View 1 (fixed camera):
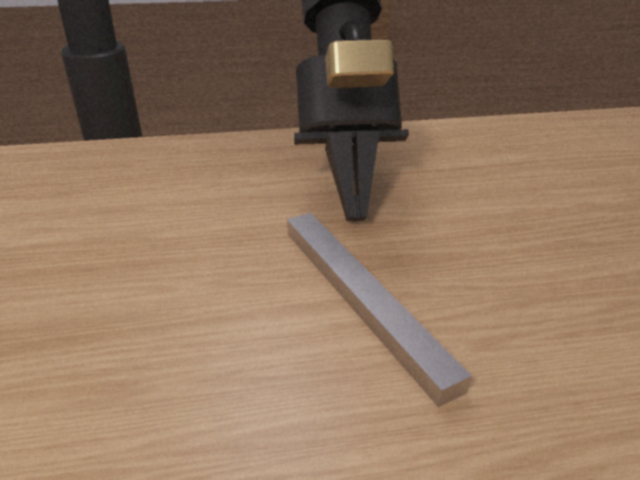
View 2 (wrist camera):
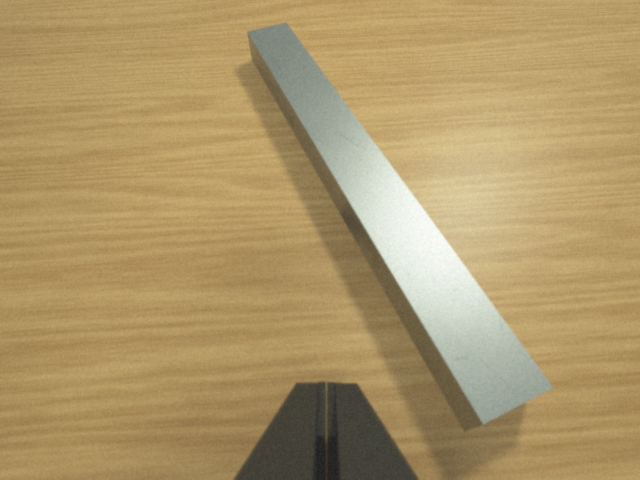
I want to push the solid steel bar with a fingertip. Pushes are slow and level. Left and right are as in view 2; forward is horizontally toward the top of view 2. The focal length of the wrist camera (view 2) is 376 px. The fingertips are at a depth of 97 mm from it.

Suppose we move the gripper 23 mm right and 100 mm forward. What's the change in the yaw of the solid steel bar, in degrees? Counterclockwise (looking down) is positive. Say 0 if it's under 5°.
21
